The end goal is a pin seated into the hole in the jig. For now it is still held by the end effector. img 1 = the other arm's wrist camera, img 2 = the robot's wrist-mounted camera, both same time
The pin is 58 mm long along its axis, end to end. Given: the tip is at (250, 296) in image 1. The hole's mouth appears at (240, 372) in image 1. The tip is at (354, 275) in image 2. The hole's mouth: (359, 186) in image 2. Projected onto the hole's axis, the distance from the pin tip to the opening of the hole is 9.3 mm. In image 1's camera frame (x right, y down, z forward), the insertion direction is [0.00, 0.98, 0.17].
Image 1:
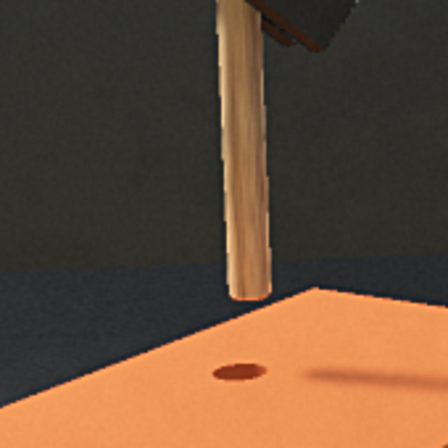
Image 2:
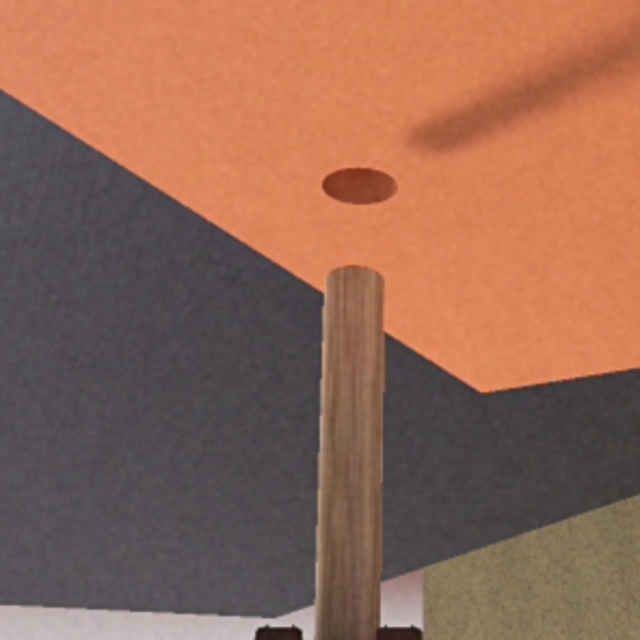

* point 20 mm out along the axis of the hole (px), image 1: (233, 212)
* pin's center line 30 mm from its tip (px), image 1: (240, 52)
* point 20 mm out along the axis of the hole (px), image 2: (355, 402)
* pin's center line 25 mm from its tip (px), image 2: (348, 571)
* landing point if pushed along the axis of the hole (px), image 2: (356, 176)
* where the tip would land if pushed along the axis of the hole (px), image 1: (253, 369)

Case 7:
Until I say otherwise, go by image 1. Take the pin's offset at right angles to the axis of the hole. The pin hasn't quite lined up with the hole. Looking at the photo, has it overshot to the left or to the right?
It has overshot to the right.

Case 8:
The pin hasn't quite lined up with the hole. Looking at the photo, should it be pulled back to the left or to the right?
It should be pulled back to the left.

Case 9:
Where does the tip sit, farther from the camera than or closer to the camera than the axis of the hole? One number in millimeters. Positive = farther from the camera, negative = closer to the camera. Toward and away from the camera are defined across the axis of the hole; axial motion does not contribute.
0.8
